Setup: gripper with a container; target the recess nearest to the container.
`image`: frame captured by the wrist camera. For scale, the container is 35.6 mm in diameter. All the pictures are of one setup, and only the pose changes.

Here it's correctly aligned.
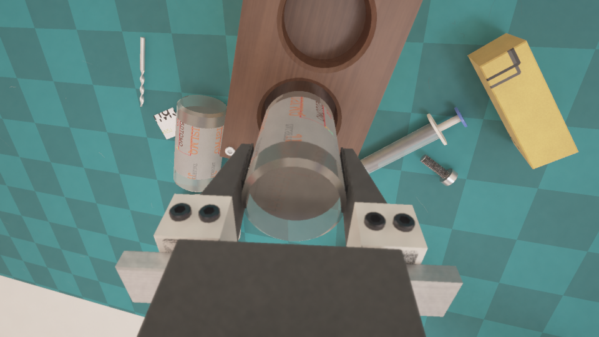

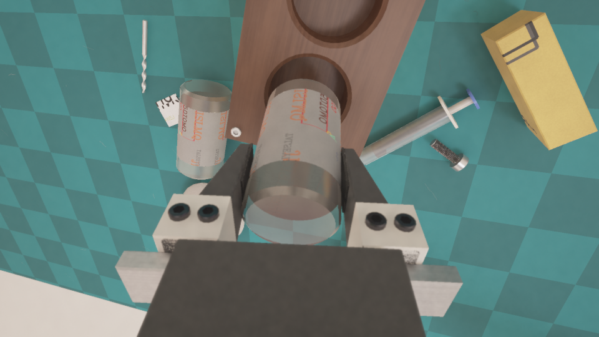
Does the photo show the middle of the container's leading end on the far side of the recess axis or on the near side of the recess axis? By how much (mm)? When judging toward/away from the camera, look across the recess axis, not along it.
far side, 2.8 mm
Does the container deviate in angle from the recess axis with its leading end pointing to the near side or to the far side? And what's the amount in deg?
near side, 14.6°
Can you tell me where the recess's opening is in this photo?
[307, 98]
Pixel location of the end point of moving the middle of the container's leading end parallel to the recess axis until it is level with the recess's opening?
[304, 103]
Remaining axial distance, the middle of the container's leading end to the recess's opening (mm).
6.4 mm

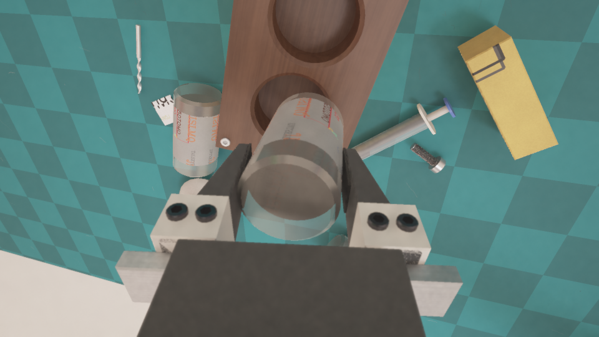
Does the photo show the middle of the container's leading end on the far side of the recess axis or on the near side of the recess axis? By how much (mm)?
far side, 0.1 mm
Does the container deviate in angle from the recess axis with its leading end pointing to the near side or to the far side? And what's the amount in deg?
far side, 5.0°
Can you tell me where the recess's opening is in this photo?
[291, 112]
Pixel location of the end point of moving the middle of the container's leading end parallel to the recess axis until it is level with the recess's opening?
[308, 114]
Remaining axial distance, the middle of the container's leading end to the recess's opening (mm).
12.7 mm

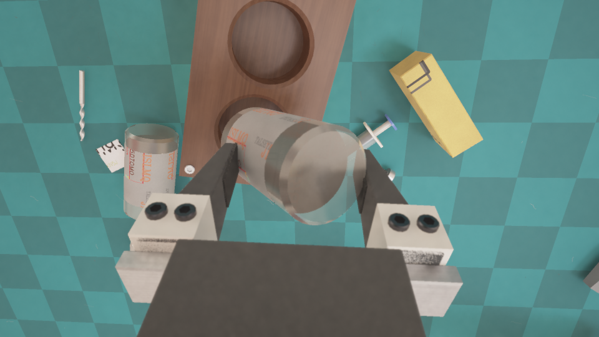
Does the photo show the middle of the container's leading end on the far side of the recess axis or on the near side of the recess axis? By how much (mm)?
near side, 2.5 mm
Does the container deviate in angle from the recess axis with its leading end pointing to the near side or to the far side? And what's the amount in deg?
far side, 7.0°
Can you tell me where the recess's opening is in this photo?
[254, 133]
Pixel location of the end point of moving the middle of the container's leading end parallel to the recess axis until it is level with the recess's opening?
[251, 129]
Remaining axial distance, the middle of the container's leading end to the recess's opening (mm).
19.8 mm

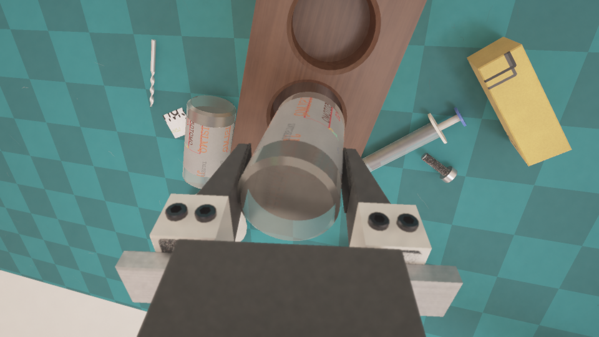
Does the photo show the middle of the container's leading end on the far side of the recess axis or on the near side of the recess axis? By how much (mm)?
near side, 2.9 mm
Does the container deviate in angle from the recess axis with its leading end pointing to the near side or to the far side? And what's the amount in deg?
far side, 0.5°
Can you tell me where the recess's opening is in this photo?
[306, 119]
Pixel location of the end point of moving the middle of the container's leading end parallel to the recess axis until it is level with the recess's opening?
[309, 114]
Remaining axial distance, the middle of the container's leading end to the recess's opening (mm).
13.3 mm

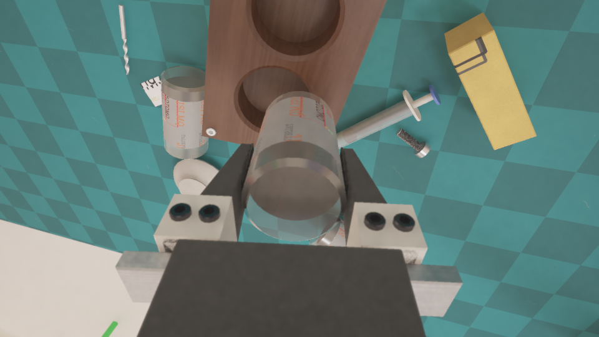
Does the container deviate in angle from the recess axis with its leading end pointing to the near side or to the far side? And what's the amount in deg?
far side, 10.4°
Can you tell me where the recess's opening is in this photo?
[274, 104]
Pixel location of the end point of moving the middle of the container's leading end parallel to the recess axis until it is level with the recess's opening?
[299, 106]
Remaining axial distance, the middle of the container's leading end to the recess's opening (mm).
16.6 mm
